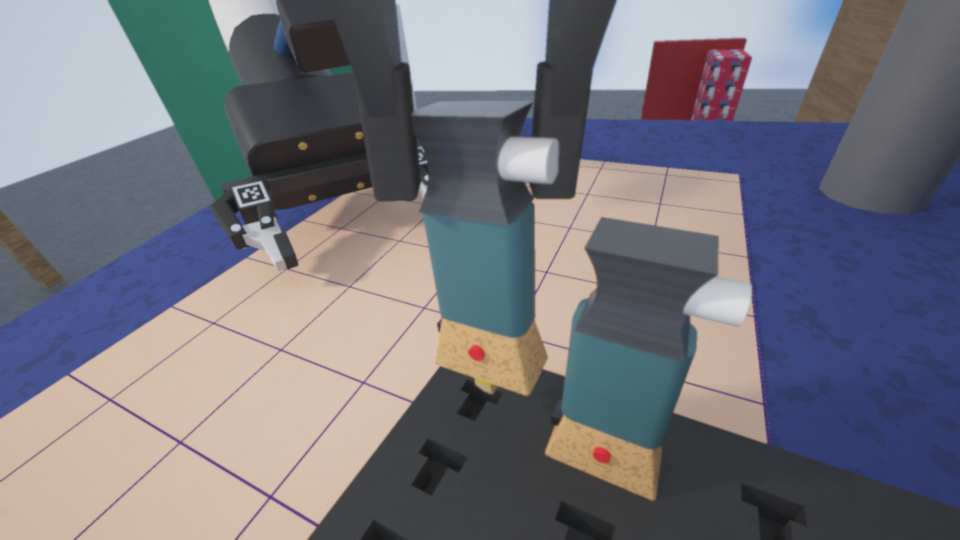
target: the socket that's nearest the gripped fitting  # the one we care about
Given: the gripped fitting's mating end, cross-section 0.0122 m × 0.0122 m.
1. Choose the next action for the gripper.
Swing the gripped fitting's tail end 2 deg right, pivoting on its tip. Shift the gripped fitting 6.0 mm left and 3.2 mm to the far side. Then slide it straight in.
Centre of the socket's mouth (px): (475, 401)
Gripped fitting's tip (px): (493, 385)
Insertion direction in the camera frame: [0.04, 0.83, 0.55]
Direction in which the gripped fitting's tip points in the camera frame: [0.08, 0.84, 0.53]
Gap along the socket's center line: 11.1 mm
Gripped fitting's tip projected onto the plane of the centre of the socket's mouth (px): (494, 408)
